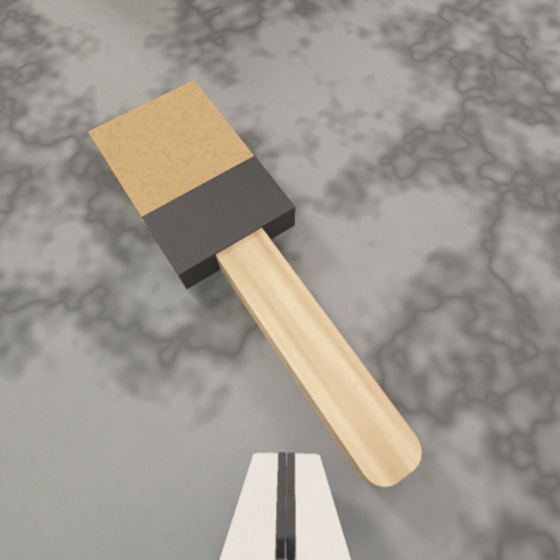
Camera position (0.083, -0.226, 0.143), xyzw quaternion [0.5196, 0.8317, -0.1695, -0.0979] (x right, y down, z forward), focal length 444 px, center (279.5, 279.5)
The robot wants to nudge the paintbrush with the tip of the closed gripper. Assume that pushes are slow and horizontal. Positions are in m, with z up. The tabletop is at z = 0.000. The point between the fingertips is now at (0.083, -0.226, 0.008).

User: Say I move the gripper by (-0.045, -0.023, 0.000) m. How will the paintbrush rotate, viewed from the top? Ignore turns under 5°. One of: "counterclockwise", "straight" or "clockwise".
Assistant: counterclockwise

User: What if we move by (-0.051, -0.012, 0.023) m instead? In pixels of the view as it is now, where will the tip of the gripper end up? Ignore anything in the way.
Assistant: (328, 263)

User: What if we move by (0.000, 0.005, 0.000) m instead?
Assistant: (303, 471)
